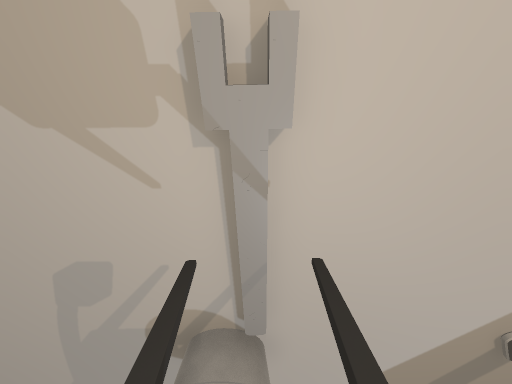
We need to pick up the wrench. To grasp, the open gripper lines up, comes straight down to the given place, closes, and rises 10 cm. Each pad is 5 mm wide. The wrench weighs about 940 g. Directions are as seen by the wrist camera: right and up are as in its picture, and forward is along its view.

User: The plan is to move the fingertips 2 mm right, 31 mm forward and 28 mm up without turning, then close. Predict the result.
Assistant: It's held firmly, and lifts cleanly.
